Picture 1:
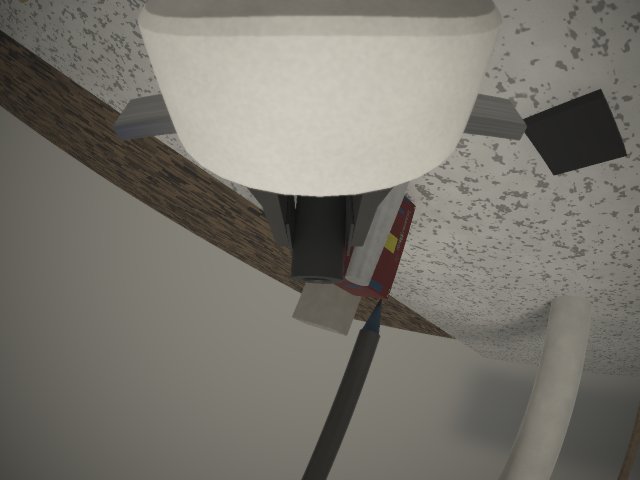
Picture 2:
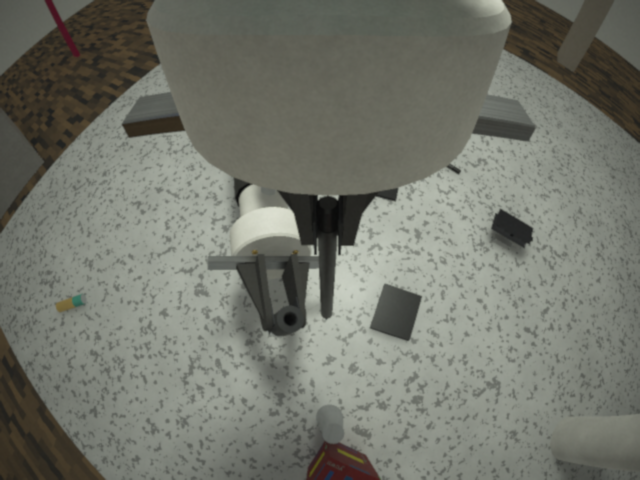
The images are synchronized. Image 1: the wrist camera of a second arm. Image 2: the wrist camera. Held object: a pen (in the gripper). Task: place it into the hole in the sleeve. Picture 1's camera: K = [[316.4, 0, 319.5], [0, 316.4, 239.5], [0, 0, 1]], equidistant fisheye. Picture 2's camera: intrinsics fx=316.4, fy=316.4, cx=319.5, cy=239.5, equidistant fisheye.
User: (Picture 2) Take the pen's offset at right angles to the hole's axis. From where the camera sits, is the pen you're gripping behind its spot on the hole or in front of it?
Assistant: Behind
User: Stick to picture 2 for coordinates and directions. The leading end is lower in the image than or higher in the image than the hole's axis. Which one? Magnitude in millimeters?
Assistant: lower, 10.7 mm
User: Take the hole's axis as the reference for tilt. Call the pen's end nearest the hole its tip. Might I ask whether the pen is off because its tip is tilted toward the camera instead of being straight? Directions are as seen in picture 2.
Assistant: No
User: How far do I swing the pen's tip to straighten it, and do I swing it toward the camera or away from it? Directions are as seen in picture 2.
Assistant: 13.4°, toward the camera
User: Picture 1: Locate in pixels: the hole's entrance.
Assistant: (316,280)
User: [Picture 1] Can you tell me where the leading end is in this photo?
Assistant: (381,299)
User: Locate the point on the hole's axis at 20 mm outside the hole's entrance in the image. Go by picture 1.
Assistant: (313,336)
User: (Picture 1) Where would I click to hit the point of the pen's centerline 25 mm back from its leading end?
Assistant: (359,363)
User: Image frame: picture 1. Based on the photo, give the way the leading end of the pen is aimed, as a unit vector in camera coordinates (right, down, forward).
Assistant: [0.35, -0.83, 0.43]
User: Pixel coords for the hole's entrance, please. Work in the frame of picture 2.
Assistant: (290,319)
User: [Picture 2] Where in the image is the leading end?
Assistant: (326,319)
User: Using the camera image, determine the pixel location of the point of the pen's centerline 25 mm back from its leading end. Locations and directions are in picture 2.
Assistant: (326,307)
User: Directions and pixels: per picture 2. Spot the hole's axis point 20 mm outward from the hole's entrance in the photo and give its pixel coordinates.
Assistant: (297,314)
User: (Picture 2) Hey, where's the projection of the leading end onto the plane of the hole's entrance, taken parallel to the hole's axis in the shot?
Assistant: (323,320)
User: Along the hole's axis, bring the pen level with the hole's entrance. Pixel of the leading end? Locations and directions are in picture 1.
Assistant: (381,284)
